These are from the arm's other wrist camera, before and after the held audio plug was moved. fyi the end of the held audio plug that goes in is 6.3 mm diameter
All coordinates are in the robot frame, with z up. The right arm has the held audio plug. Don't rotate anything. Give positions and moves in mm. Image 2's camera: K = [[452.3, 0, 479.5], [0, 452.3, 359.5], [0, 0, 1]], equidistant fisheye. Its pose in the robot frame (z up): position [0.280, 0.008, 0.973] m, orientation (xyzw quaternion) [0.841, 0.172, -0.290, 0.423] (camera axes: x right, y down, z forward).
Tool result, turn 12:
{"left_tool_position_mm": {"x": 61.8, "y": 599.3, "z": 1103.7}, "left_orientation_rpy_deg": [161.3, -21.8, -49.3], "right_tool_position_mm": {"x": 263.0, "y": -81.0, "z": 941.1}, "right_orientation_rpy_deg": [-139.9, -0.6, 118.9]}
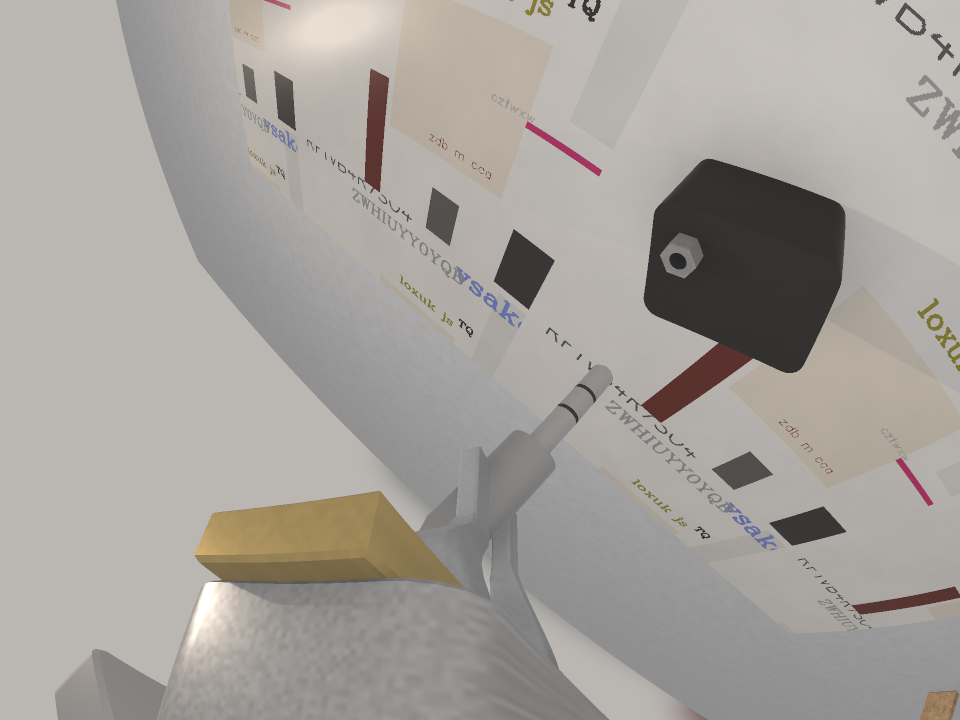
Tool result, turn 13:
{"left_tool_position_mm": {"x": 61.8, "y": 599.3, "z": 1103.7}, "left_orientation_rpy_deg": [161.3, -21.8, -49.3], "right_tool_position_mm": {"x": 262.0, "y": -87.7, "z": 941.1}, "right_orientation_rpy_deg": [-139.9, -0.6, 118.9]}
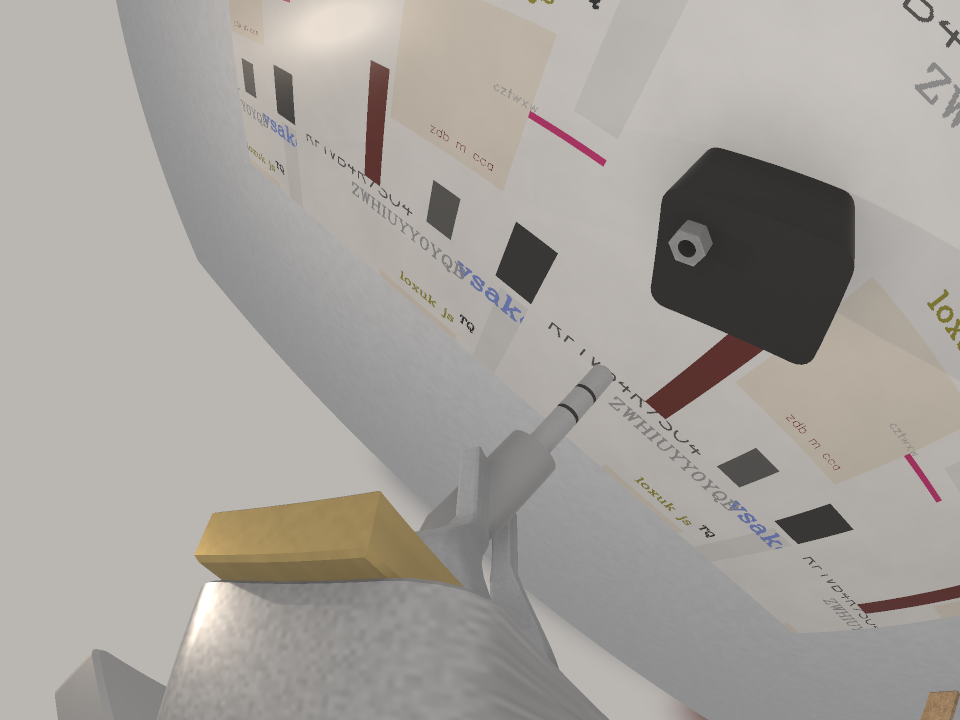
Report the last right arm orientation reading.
[-139.9, -0.6, 118.9]
